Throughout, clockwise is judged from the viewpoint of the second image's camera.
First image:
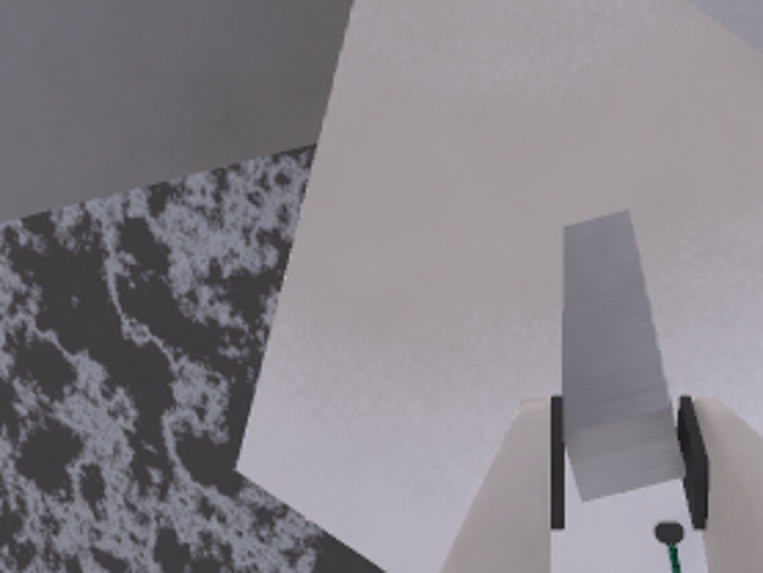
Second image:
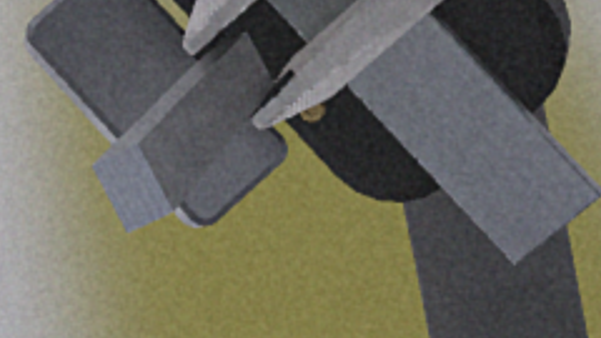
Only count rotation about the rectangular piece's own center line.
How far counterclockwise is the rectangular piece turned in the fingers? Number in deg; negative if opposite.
-15

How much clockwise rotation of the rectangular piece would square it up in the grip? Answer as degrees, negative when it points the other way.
-15
